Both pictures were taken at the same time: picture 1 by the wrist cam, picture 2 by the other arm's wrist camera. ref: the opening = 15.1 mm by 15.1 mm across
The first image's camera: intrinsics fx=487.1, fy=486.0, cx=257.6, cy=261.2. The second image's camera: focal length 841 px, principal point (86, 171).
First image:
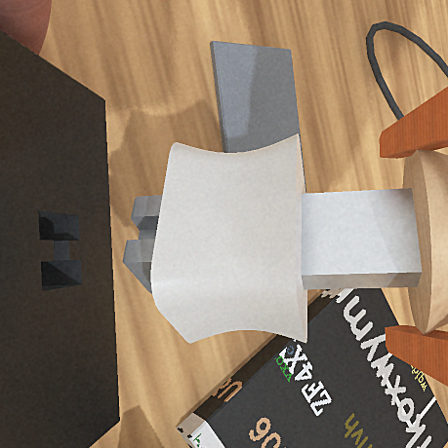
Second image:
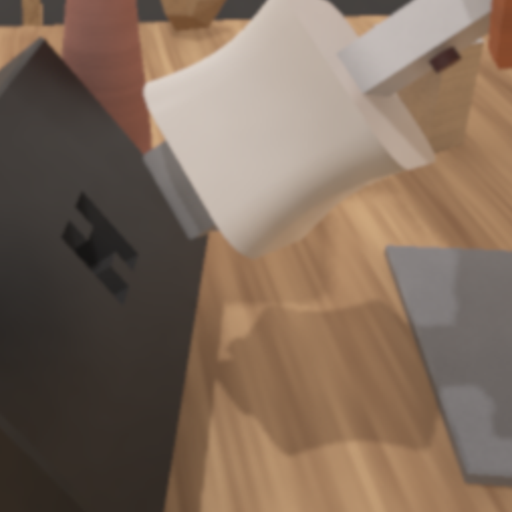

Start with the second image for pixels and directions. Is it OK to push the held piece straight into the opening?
No. Twist the held piece 29.1° counterclockwise, as seen from its tail end. Then guide it straight in.
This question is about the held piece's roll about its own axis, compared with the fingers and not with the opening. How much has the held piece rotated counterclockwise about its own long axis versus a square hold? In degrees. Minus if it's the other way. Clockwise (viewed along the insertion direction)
-29.1
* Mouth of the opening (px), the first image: (61, 250)
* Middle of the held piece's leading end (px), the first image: (141, 247)
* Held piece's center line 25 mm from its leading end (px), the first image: (267, 242)
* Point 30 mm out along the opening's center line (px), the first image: (206, 244)
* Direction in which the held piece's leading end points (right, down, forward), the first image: [-0.99, 0.03, 0.16]
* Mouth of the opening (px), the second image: (101, 246)
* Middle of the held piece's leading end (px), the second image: (184, 194)
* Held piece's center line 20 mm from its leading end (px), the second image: (292, 123)
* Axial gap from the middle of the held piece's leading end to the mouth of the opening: 16.9 mm
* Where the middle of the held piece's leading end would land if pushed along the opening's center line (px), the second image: (102, 246)
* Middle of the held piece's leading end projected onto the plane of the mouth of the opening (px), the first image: (61, 250)
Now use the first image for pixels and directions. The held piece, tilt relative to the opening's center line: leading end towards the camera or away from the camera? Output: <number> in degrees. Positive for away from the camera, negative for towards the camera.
1.4
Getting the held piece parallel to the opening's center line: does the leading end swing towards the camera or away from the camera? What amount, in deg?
1.4° towards
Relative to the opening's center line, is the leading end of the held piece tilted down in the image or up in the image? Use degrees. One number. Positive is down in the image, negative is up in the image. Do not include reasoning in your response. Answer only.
-0.1
